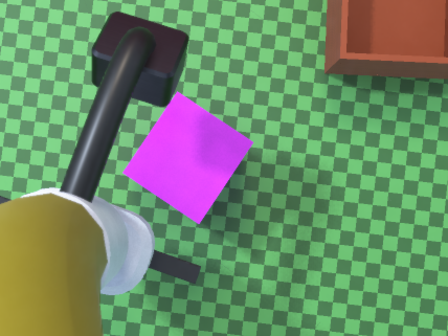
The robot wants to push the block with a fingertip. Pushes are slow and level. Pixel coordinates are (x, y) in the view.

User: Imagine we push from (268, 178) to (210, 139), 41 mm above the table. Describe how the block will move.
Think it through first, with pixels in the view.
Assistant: In the view, it goes mostly left.
The center of mass is at (188, 161).
The push's line passes above the center of mass.
Pushing left, above the center of mass, turns it counterclockwise.
Answer: It slides, and turns counterclockwise by about 40° (seen from above).
